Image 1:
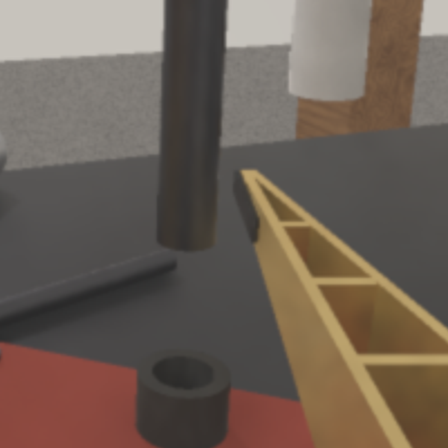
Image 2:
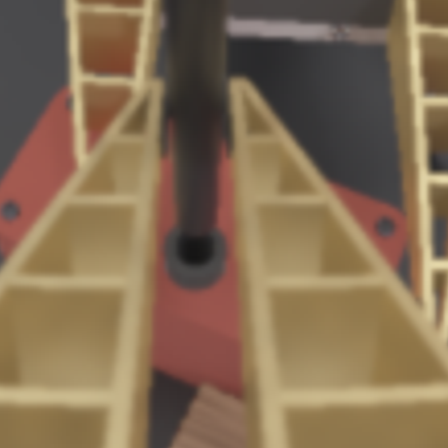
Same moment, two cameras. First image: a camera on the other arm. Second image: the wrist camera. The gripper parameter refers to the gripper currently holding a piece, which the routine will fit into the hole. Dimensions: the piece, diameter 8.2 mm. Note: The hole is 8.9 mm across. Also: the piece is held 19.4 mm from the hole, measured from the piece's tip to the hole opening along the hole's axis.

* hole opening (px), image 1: (183, 372)
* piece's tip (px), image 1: (185, 240)
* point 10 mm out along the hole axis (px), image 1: (186, 307)
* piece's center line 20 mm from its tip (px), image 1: (191, 98)
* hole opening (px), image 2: (195, 247)
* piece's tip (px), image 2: (196, 216)
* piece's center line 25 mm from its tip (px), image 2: (196, 154)
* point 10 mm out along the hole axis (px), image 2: (195, 228)
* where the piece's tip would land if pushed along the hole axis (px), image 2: (196, 254)
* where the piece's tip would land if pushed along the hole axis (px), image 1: (180, 366)

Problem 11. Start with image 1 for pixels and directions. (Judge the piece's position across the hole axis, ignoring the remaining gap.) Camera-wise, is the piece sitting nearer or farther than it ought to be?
farther

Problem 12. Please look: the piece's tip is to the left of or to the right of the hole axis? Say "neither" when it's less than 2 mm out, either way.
neither
